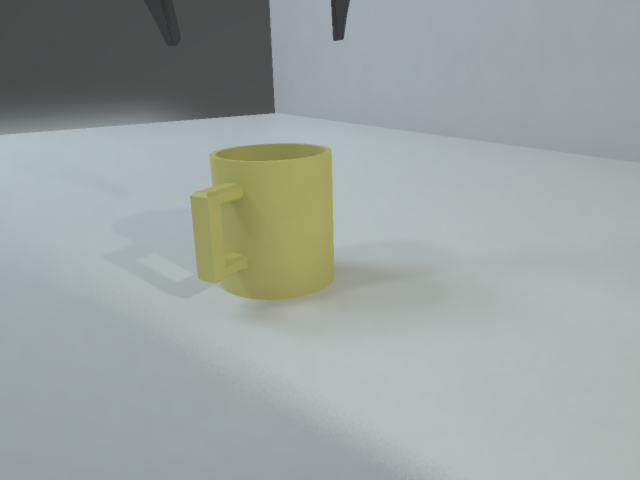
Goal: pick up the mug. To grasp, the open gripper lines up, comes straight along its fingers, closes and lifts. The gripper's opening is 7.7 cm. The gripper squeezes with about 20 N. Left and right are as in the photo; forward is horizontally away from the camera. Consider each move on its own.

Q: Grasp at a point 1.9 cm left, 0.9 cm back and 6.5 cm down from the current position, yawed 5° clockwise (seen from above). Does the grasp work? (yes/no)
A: no

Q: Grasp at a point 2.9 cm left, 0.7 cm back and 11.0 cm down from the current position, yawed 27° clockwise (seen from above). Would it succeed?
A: Yes.

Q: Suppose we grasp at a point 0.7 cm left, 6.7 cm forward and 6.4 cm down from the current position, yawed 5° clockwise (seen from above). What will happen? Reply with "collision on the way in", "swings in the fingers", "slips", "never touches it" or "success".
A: collision on the way in

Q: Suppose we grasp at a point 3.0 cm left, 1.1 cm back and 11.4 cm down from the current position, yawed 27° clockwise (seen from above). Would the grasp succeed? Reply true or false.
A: true

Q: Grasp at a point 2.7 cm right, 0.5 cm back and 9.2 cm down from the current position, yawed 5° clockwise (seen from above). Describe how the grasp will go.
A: A finger hits the mug on the way in.

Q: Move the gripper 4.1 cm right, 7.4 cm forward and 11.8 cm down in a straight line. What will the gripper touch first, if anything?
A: The mug

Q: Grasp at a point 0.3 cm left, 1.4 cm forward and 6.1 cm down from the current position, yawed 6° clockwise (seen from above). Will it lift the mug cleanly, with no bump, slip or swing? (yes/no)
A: no

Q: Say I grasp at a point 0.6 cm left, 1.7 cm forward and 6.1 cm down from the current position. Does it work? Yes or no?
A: No

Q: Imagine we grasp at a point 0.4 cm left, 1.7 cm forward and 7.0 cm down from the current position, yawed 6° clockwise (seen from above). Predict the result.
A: It slips out as the fingers close.

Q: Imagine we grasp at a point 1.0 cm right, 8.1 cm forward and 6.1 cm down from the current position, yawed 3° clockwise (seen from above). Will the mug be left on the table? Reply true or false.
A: true

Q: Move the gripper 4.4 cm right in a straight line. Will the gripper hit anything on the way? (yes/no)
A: no

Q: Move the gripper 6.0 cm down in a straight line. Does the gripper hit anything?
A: No.
